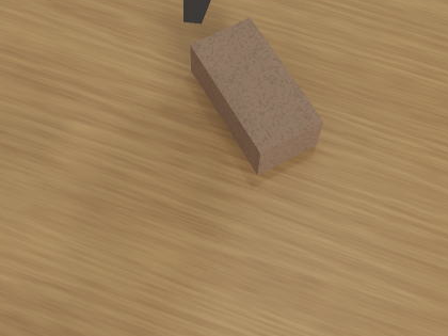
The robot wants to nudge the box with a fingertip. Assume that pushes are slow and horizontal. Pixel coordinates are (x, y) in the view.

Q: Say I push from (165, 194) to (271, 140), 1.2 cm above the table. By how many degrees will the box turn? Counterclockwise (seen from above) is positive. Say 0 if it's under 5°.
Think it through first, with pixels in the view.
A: In the view, it goes mostly right.
The center of mass is at (253, 94).
The push's line passes below the center of mass.
Pushing right, below the center of mass, turns it counterclockwise.
Answer: 25
